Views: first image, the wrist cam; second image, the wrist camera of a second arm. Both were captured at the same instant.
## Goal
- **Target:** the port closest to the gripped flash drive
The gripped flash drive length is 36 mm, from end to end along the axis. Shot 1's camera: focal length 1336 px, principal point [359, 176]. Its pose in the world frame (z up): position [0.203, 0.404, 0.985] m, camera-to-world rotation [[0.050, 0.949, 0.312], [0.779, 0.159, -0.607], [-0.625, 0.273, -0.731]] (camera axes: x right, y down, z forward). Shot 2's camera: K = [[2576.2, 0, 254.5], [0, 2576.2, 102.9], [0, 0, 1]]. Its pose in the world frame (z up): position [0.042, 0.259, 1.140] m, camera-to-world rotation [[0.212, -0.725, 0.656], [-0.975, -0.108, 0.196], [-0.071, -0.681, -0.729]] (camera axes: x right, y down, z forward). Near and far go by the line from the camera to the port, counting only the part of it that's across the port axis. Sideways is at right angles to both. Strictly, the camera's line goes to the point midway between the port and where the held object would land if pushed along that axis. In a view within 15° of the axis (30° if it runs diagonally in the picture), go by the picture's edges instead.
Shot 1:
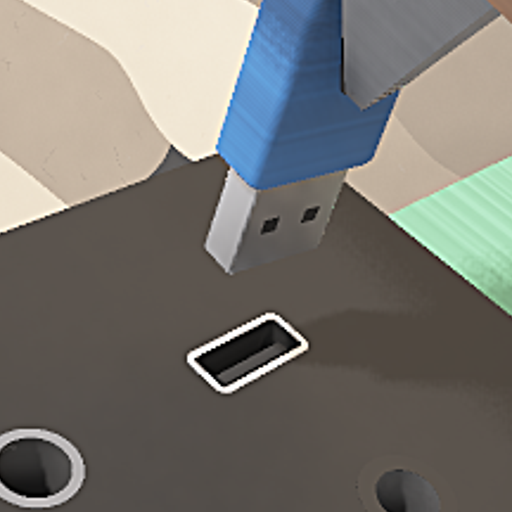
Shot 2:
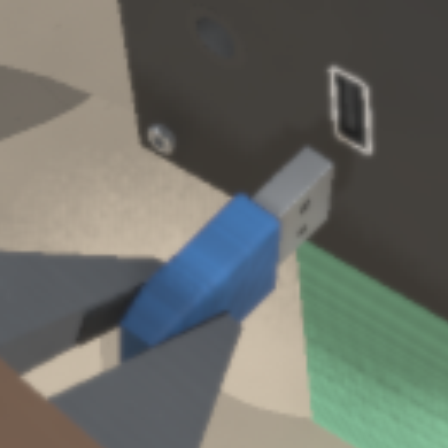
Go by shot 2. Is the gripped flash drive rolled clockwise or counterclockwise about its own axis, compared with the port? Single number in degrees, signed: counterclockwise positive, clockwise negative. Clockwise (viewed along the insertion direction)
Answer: -8
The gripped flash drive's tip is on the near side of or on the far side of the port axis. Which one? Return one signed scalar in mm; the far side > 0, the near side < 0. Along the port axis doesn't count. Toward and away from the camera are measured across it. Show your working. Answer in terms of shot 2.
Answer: Shot 2: tip at [317, 181], port at [351, 110]
Shot 1: tip at [261, 248], port at [249, 351]
Let g be the gap along the axis, d the offset away from shot 2's camera, and s the offset downward in shot 2
s ≈ 3.5 mm
In shot 2 it looks 9.4 mm out along the axis: 0.86 g + 0.52 d = 9.4
In shot 1 it looks -2.5 mm across the axis (right is positive): 0.88 d - 0.48 s = -2.5
Solving: g = 11.5 mm, d = -0.9 mm
So: -0.9
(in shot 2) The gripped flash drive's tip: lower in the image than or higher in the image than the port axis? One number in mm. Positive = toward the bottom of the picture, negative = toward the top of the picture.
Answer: 3.5
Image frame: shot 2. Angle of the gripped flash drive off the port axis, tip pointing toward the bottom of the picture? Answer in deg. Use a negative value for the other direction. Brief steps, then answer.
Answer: Tip at [317, 181]
30 mm back along its center line: [165, 332]
If it were straight, that would be at [164, 332]
The difference has a component of 0.3 px toward the bottom of the picture
At about 8.22 px/mm, that's 0.3 / 8.22 = 0.0 mm
Its rear end leans asin(0.0 / 30) = 0° that way
So: 0
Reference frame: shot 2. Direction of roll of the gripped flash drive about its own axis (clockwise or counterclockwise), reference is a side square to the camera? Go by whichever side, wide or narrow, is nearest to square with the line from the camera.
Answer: counterclockwise
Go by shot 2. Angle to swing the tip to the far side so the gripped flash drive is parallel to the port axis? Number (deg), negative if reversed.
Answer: 0
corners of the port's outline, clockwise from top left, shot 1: [192, 359], [272, 317], [303, 344], [223, 389]
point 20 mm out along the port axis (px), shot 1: [303, 208]
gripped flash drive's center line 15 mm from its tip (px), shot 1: [303, 132]
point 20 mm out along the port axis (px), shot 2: [254, 205]
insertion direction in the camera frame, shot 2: [0.63, -0.60, 0.50]
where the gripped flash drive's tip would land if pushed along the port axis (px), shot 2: [372, 127]
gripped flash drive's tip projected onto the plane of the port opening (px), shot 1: [232, 328]
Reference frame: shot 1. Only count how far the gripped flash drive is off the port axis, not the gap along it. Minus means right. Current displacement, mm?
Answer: 2.5 mm
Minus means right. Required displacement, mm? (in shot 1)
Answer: -2.5 mm
